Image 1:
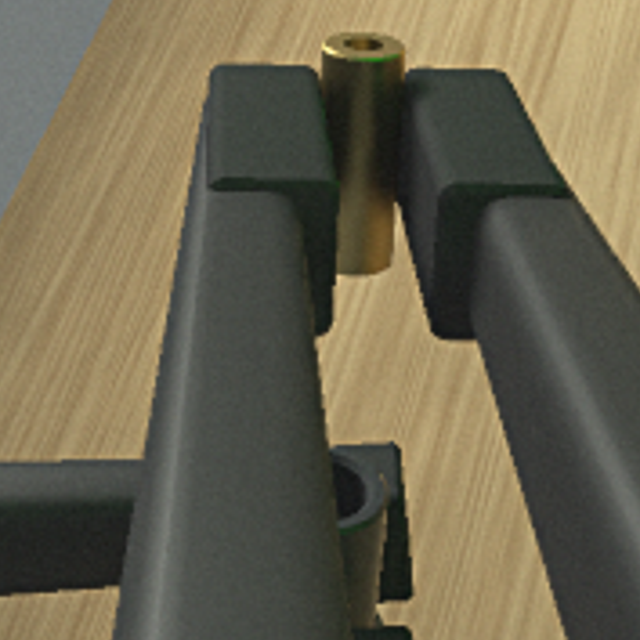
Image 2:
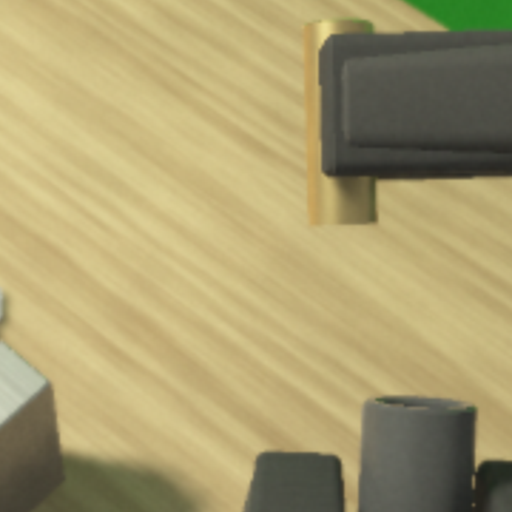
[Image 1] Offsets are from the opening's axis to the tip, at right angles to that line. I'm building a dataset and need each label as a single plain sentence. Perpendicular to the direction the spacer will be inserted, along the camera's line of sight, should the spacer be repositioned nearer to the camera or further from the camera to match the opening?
It should be repositioned nearer to the camera.
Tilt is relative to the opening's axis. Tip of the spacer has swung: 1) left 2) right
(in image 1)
2
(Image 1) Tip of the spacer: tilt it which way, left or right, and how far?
2° to the left
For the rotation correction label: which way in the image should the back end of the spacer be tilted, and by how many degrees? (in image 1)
Right, 2°
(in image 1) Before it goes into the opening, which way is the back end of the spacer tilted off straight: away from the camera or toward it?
The back end is tilted 4° away from the camera.
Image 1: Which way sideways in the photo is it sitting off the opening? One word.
right
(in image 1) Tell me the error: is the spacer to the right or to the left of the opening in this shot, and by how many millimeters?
To the right, 0.6 millimeters
